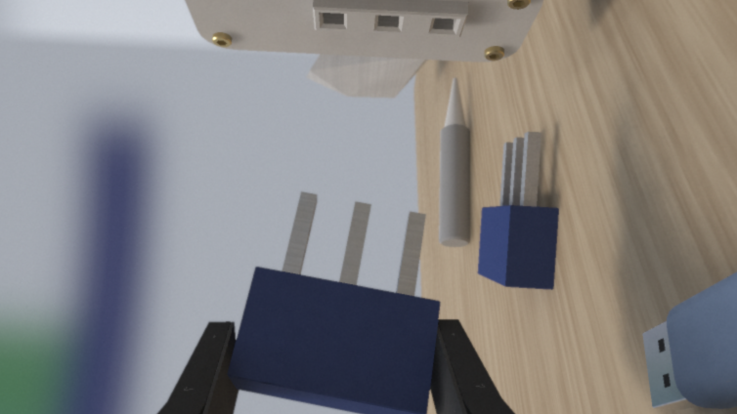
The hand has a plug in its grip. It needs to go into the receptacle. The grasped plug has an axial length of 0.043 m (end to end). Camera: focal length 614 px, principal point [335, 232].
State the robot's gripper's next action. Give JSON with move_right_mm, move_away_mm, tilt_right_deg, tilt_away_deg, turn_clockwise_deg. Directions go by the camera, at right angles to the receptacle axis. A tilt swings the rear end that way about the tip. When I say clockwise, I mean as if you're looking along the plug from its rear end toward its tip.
{"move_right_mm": 3.5, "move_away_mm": -11.5, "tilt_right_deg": 7, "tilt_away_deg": 12, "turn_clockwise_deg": -1}
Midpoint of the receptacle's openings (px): [388, 23]
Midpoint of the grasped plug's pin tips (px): [362, 206]
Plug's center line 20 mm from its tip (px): [346, 290]
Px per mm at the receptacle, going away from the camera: 2.6
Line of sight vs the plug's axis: 62°
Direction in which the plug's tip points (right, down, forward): [0.19, -0.89, 0.42]
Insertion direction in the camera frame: [0.06, -0.97, 0.23]
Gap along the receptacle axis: 38 mm
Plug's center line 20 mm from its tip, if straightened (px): [357, 296]
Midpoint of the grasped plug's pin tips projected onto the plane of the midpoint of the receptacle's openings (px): [371, 50]
